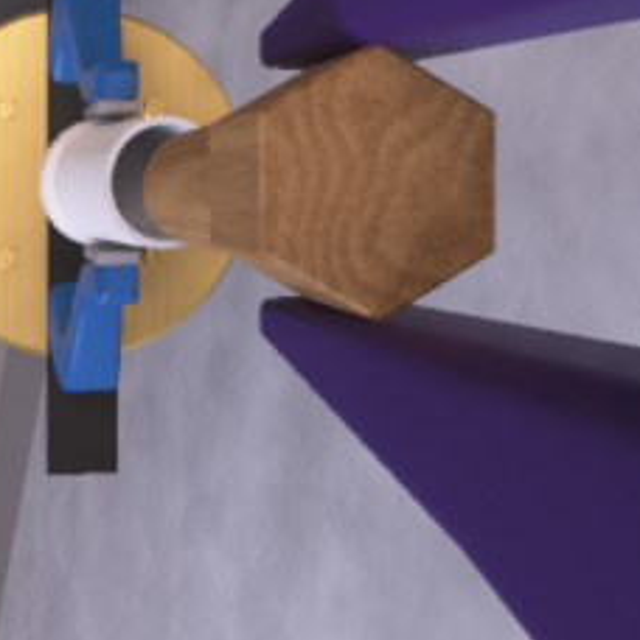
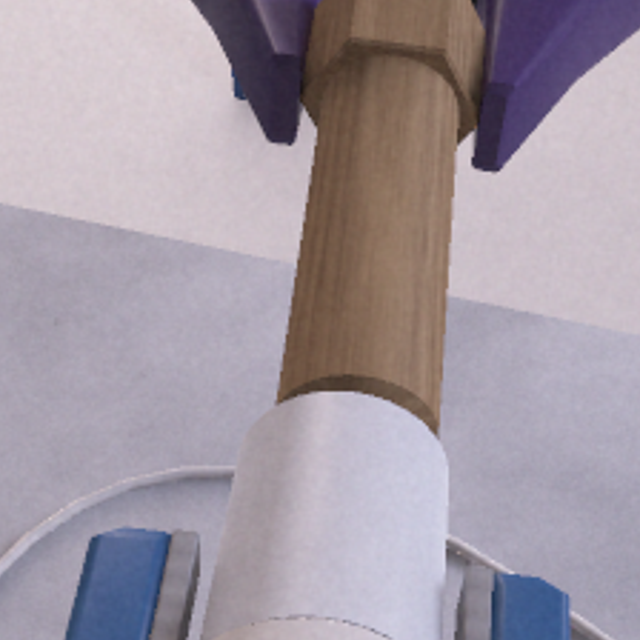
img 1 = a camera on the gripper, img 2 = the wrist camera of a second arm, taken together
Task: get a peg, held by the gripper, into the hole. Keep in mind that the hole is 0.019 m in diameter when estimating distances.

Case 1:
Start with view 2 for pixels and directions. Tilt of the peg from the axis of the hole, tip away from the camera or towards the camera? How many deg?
away, 11.2°
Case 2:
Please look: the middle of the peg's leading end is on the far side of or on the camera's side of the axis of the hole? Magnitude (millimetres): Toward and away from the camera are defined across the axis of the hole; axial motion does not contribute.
far side, 2.2 mm
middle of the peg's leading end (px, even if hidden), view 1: (197,187)
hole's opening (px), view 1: (166,182)
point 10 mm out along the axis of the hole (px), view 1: (190,182)
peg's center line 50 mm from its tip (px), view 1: (292,184)
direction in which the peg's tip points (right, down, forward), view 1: [-0.12, 0.01, 0.99]
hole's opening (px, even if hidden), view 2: (343,474)
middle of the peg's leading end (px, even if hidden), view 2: (354,444)
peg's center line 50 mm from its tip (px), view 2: (387,138)
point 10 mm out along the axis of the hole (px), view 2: (350,412)
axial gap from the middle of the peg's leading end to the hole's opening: 7.5 mm
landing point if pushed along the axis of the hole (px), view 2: (349,491)
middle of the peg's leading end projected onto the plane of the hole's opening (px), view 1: (178,187)
